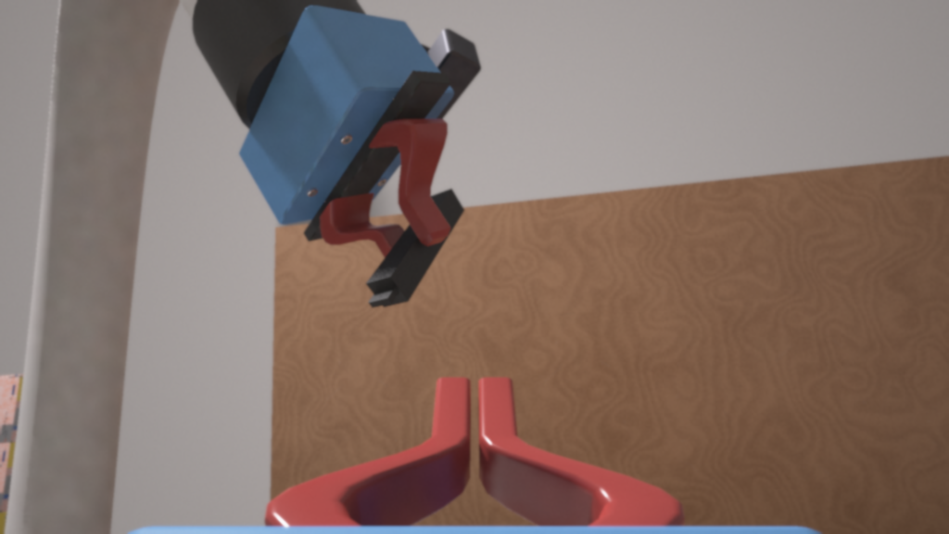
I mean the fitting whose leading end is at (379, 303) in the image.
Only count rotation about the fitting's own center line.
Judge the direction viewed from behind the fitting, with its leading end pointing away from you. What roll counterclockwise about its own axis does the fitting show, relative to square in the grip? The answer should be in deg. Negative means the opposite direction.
23
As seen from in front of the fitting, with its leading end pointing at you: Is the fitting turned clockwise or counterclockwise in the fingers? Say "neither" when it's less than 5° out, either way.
clockwise
